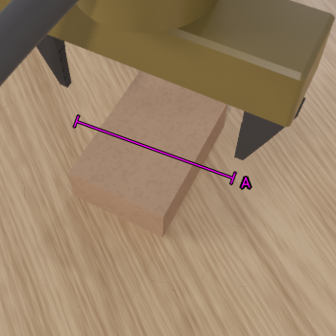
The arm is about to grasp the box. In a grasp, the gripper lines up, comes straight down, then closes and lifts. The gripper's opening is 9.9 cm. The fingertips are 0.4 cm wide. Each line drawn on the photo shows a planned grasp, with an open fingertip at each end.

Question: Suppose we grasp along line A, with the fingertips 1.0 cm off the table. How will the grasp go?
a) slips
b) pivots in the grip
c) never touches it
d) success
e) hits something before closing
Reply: d
